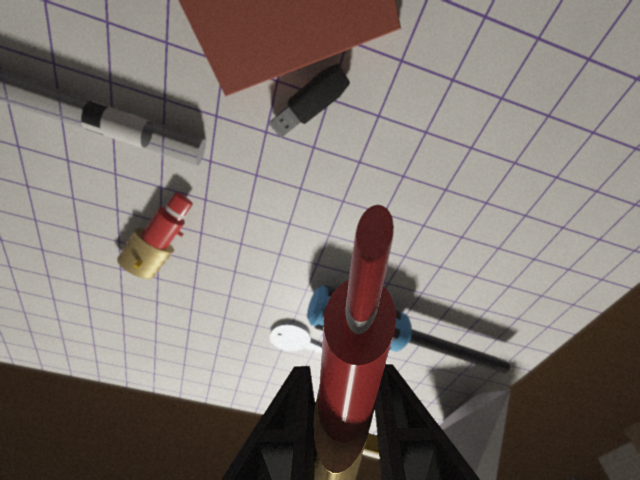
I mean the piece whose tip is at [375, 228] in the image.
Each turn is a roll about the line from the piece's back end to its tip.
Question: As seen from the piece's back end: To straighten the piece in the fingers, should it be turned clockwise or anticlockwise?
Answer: Clockwise
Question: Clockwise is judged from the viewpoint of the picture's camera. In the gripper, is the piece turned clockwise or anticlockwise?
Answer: Clockwise
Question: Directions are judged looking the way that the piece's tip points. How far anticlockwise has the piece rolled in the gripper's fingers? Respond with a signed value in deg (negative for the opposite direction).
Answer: 12.6
